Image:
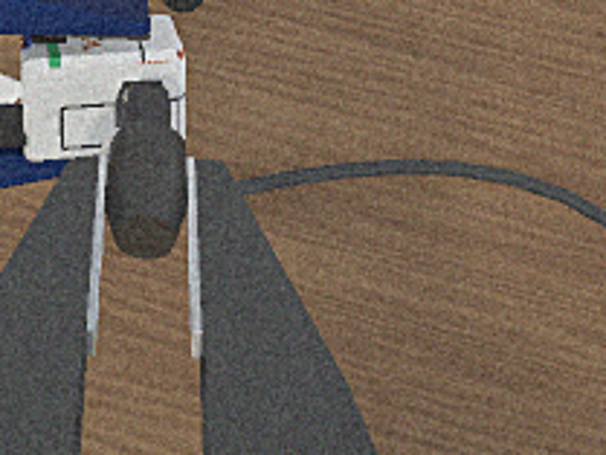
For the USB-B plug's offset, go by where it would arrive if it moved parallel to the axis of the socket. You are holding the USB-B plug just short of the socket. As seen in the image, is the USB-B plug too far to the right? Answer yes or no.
Yes
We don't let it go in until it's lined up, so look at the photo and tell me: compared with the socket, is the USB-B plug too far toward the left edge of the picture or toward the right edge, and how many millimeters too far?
Toward the right edge, 1 mm
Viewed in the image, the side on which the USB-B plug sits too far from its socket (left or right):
Right
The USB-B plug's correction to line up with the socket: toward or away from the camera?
Away
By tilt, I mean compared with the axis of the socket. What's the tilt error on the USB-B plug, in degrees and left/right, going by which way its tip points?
12° right
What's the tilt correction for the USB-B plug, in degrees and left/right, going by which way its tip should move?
12° left
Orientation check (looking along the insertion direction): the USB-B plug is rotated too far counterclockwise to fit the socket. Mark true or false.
False
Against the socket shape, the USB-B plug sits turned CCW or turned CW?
CW
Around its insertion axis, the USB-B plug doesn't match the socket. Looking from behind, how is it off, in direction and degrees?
Clockwise by 14°
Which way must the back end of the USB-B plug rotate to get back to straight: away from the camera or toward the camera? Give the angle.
Toward the camera, 8°
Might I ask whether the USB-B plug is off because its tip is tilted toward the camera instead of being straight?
Yes
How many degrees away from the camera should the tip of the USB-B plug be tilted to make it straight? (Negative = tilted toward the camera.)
8°
